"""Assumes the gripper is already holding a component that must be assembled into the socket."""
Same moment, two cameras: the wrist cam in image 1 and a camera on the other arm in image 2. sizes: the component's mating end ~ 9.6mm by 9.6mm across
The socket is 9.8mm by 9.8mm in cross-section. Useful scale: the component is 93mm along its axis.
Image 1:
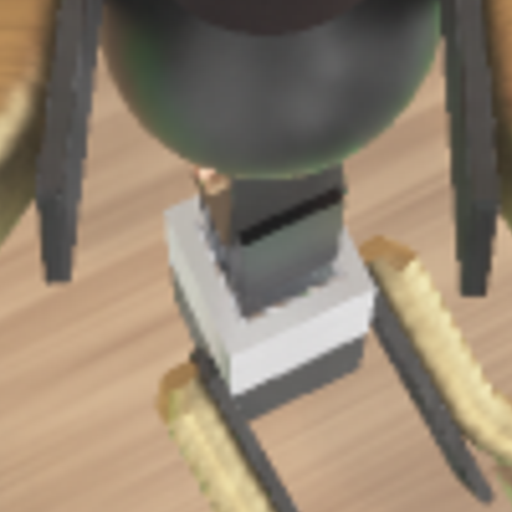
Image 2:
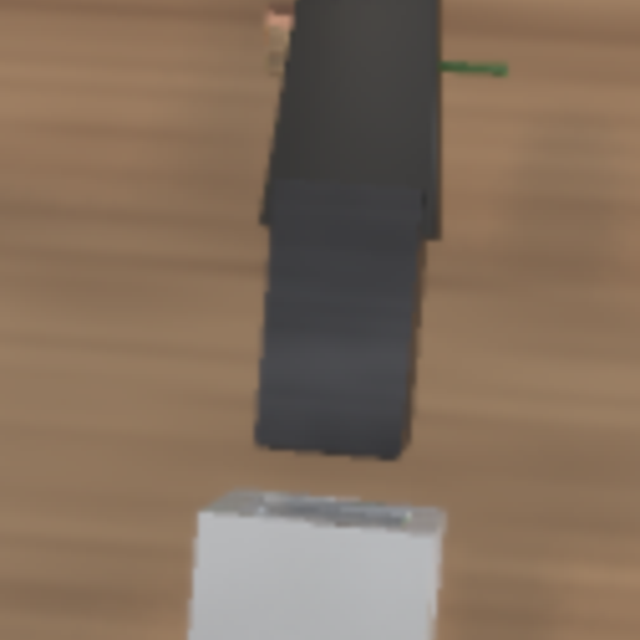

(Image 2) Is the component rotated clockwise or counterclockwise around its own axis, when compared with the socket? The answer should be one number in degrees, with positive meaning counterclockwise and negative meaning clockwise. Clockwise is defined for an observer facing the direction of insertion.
0
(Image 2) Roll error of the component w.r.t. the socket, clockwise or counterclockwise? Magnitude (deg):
0°
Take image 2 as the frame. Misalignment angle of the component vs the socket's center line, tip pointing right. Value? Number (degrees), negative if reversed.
0
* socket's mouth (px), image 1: (268, 248)
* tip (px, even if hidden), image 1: (269, 235)
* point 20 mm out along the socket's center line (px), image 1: (270, 178)
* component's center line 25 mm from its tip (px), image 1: (270, 141)
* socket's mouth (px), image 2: (328, 510)
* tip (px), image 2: (334, 448)
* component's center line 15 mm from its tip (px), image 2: (352, 223)
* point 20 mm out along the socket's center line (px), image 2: (355, 210)
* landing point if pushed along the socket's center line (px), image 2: (328, 510)
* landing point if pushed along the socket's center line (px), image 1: (268, 248)
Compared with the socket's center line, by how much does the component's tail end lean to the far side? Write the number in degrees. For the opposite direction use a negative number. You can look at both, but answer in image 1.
0
